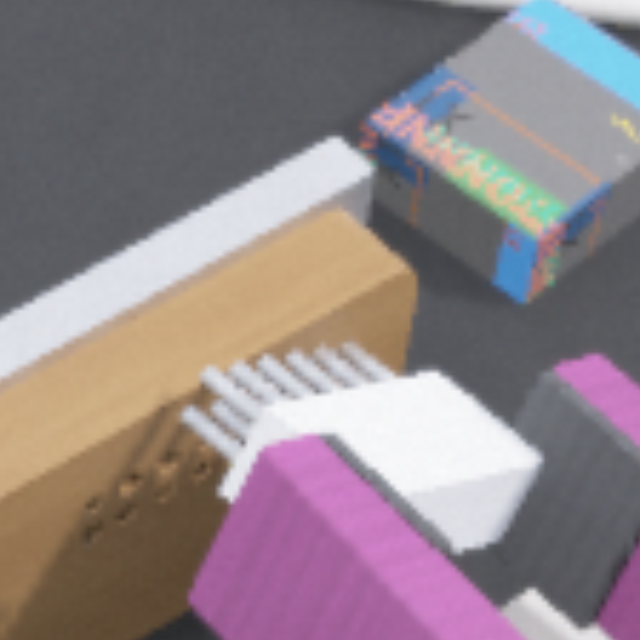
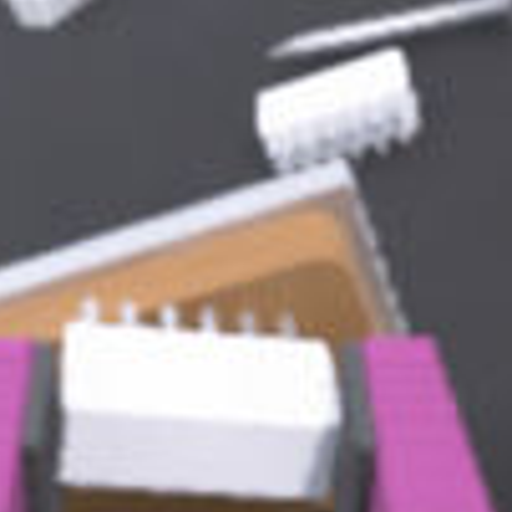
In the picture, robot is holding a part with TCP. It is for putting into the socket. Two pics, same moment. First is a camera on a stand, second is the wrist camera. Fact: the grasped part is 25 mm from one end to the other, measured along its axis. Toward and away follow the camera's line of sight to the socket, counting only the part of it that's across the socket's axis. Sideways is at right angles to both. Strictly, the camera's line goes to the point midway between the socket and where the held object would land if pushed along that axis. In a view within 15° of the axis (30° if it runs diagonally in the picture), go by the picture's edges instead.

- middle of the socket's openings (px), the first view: [184, 467]
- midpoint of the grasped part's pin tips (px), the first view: [267, 380]
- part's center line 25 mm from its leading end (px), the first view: [439, 519]
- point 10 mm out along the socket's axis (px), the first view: [245, 526]
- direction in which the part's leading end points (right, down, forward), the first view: [-0.63, -0.57, 0.53]
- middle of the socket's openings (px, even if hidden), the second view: [146, 398]
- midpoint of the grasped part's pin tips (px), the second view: [186, 331]
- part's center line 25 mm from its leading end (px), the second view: [200, 452]
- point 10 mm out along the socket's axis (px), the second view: [143, 447]
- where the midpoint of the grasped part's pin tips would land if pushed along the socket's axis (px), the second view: [186, 325]
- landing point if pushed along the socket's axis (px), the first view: [259, 373]
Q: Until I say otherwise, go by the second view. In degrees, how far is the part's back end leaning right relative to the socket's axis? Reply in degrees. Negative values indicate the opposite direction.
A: 4
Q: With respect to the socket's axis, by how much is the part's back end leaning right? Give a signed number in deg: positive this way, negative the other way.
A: 4
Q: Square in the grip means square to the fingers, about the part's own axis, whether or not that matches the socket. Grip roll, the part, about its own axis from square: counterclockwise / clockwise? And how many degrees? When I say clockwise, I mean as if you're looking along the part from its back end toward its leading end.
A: clockwise, 8 deg
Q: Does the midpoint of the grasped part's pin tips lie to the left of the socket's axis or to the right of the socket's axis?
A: right
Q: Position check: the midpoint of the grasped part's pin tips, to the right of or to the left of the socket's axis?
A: right
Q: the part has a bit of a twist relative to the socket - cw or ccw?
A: cw
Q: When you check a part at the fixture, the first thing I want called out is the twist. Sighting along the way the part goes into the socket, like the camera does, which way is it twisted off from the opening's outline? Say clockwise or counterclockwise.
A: clockwise
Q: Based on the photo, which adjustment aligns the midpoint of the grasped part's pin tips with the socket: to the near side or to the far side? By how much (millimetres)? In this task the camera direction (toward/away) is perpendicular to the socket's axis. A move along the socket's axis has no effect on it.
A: far side, 12.2 mm
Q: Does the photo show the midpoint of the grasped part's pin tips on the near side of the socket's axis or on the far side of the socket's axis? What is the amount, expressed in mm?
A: near side, 12.2 mm
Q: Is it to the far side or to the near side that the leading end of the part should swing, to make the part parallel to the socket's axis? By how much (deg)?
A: near side, 2 deg
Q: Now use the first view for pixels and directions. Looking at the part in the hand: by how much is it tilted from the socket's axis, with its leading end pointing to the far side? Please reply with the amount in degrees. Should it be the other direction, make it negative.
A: -2
